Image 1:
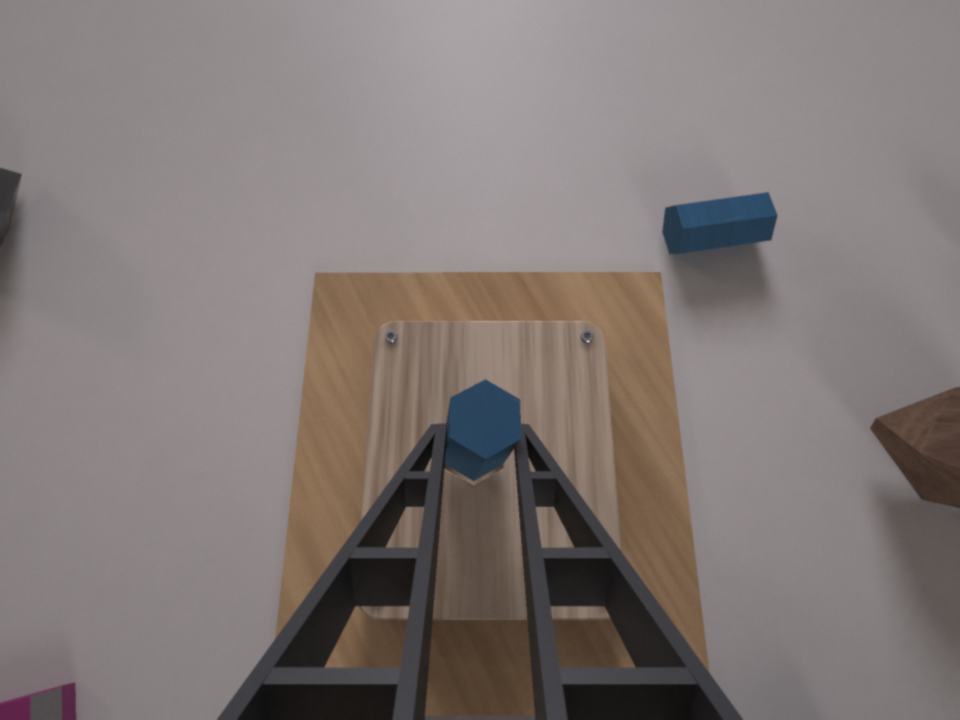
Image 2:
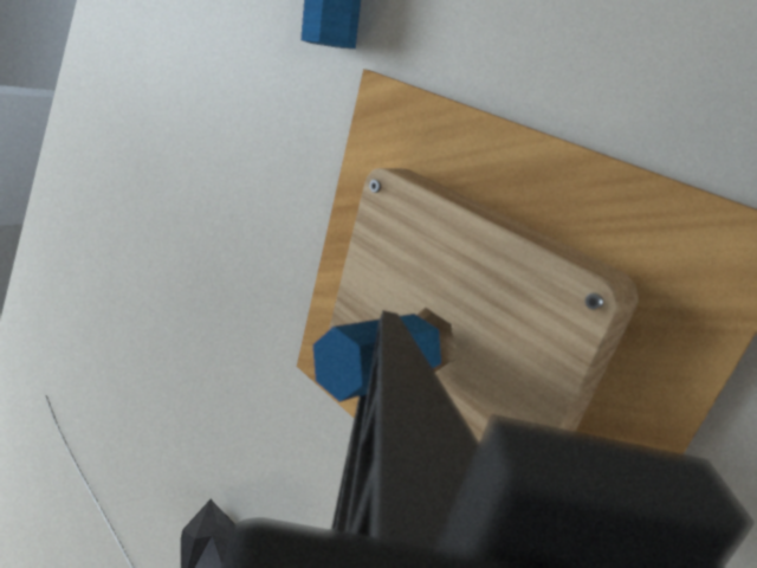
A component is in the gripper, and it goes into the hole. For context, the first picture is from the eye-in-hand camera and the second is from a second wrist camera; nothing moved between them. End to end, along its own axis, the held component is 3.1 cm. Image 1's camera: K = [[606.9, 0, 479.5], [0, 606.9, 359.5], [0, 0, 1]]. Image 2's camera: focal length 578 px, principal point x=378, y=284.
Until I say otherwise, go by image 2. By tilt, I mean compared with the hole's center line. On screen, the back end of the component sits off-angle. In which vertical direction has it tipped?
Up

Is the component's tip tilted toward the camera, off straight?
No.

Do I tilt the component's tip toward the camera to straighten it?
Yes.
